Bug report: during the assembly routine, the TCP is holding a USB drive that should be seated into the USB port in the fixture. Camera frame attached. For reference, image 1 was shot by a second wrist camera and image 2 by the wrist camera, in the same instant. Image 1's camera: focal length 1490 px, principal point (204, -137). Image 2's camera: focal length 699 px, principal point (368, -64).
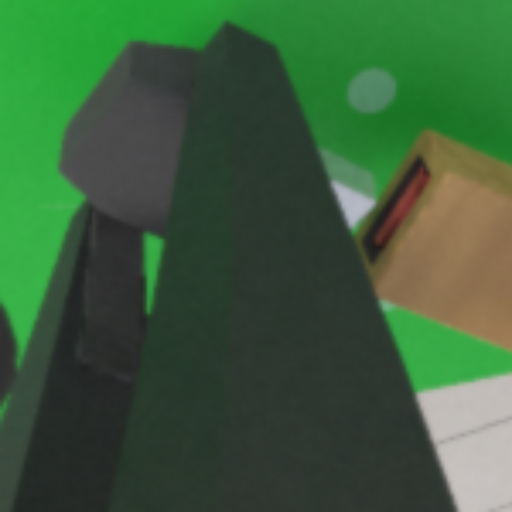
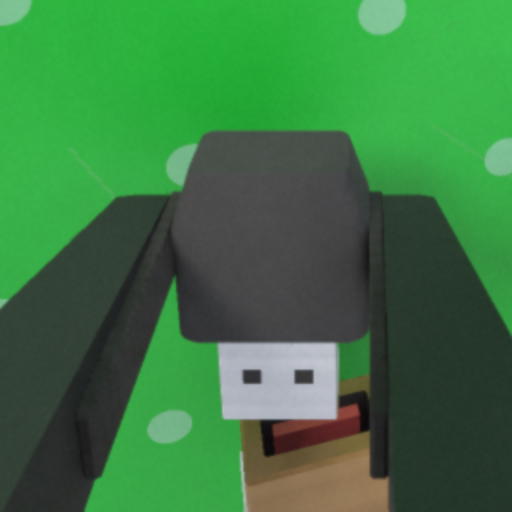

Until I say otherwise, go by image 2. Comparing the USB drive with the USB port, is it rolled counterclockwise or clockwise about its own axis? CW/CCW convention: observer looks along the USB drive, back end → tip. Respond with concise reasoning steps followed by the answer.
Across its tip, its midline runs from (226, 401) to (338, 401)
Matched to the USB port, that would run from (225, 414) to (337, 389)
So it's rolled about 14° clockwise
So: Clockwise
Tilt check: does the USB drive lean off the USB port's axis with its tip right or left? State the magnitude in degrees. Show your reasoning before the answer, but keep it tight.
Tip at (282, 401)
30 mm back along its center line: (272, 153)
If it were straight, that would be at (266, 164)
The difference has a component of 5.6 px right
At about 10.73 px/mm, that's 5.6 / 10.73 = 0.5 mm
Its back end leans asin(0.5 / 30) = 1° that way, so its tip points left
So: Left, 1°
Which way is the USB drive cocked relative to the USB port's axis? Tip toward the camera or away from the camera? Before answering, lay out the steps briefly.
If it were straight, the USB drive would be seen about 38° from end-on
It's seen about 41° from end-on
Its back end leans 41 - 38 = 3° away from the camera, so its tip points toward the camera
So: Toward
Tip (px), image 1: (344, 222)
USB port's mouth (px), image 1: (395, 209)
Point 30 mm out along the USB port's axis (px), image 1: (150, 107)
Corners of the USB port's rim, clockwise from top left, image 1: (419, 152), (432, 176), (371, 268), (360, 241)
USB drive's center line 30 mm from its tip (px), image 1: (97, 107)
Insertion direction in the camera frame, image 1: [0.86, 0.41, 0.30]
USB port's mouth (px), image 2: (317, 422)
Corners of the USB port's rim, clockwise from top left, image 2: (259, 415), (366, 389), (377, 429), (263, 458)
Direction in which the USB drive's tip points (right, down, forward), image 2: [0.00, 0.97, 0.26]
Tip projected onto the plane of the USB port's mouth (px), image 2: (284, 430)
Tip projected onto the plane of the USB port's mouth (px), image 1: (377, 236)
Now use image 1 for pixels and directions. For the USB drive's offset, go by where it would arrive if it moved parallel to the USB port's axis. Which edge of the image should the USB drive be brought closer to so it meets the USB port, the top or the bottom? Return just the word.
top
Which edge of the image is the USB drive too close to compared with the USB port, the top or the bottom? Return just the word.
bottom
